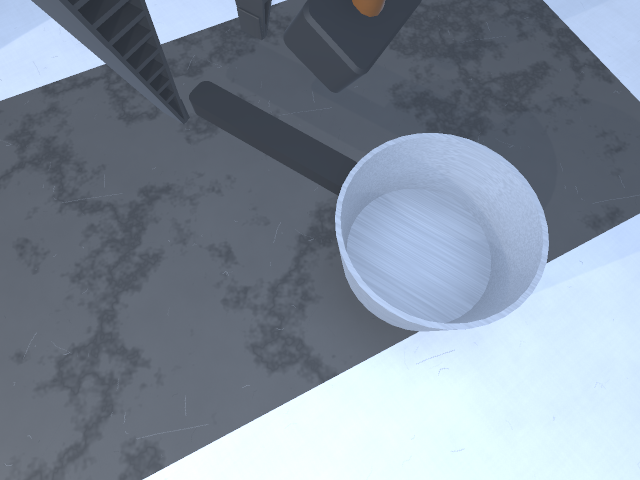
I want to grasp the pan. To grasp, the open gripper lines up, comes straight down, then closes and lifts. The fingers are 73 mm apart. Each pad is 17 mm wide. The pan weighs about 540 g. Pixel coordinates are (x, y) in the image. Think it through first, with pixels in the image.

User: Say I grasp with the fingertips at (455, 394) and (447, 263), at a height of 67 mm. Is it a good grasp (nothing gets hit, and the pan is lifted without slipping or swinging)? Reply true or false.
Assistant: Way in: clear.
Between the pads: nothing. They close 4 mm short of it.
Answer: false
